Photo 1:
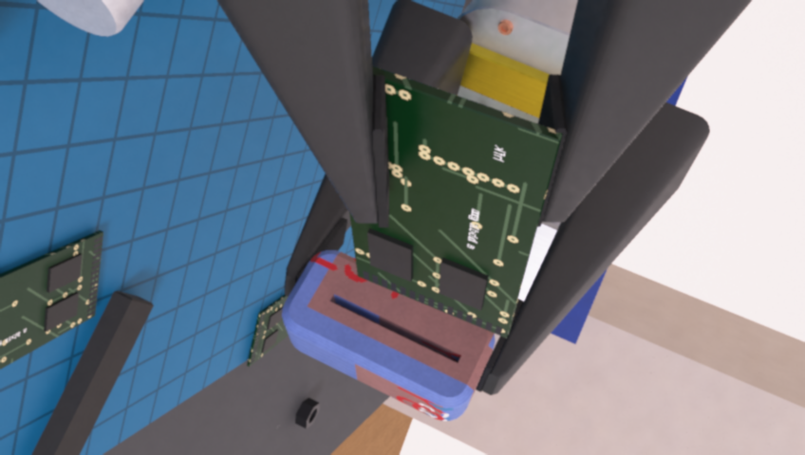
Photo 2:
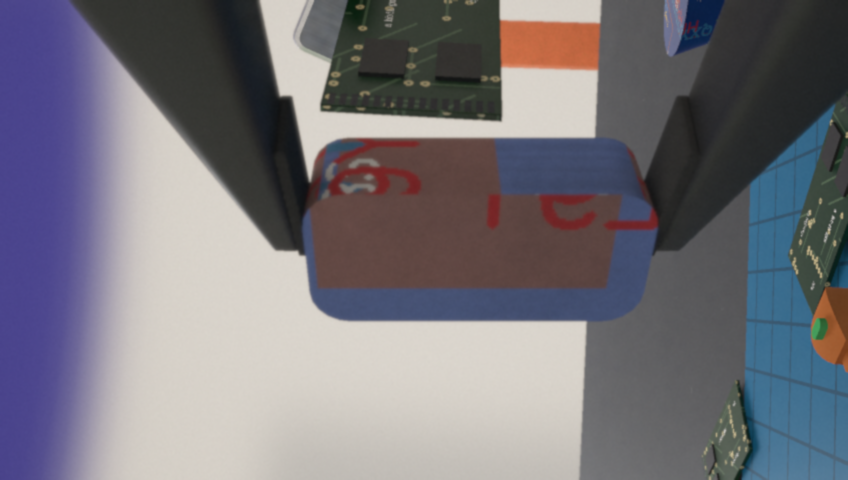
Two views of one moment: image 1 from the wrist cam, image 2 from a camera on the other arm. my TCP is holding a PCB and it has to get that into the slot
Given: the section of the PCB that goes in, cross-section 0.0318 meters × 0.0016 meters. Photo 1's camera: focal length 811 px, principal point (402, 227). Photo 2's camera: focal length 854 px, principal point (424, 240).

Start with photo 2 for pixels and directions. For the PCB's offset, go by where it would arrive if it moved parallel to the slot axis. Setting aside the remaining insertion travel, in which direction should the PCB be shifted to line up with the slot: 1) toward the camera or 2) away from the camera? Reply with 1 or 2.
2
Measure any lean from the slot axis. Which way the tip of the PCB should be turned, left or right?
It should be turned to the right.
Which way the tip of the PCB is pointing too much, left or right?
It points too much to the left.
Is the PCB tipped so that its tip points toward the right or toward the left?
Its tip points toward the left.
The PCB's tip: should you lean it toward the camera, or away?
toward
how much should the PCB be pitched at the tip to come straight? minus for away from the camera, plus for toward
+4°
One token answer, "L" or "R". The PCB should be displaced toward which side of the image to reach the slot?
R
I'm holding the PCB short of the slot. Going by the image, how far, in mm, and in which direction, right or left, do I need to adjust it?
7.8 mm, right
